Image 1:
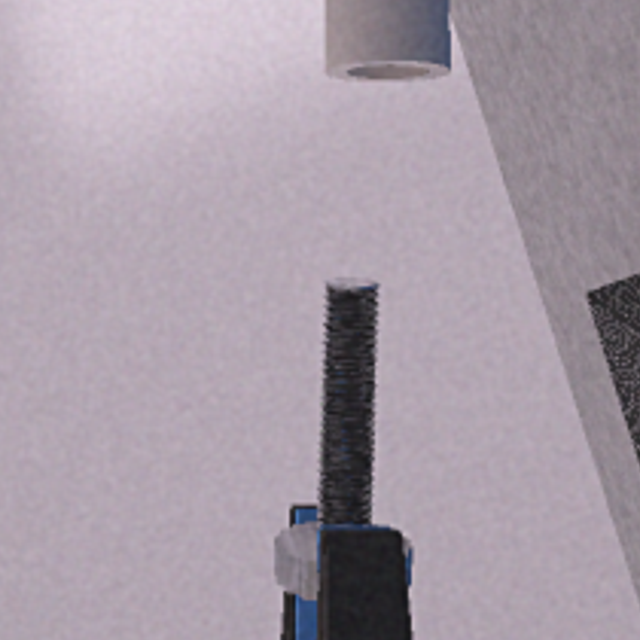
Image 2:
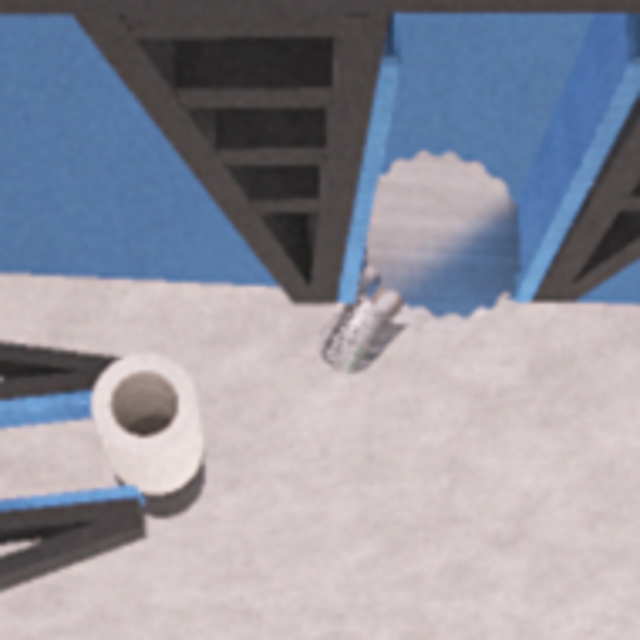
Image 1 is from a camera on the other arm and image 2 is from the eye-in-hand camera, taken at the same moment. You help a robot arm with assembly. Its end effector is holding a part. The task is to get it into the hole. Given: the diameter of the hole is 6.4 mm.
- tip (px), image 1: [352, 281]
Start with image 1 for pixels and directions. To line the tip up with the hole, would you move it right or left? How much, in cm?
right, 0.31 cm
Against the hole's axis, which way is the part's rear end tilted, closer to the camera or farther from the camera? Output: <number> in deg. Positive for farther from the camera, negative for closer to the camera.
11.1
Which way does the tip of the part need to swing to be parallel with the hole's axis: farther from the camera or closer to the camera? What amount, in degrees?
farther, 11.1°
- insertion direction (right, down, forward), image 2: [-0.02, 0.22, 0.97]
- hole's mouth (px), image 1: [387, 72]
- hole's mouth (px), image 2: [144, 403]
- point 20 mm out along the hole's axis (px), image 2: [128, 337]
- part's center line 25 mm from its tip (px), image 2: [439, 239]
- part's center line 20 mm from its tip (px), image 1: [344, 510]
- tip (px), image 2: [346, 347]
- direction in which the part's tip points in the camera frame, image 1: [0.03, -1.00, -0.01]
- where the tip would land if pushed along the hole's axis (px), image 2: [336, 397]
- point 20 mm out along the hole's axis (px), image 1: [391, 336]
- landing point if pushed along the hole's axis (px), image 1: [350, 106]
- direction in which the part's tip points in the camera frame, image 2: [-0.22, 0.22, 0.95]
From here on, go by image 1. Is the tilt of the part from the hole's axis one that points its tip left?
no
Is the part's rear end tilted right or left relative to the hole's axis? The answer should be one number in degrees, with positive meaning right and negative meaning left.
-2.4
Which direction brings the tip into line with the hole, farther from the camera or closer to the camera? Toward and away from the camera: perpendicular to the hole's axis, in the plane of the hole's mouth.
closer
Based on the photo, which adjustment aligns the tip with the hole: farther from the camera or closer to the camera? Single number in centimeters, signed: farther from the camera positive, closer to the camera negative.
-1.74
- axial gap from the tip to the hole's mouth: 1.54 cm
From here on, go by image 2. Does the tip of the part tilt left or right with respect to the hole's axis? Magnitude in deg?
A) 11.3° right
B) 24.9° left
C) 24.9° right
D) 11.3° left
D
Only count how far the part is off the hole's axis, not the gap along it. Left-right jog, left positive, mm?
17.7 mm
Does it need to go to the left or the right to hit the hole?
left
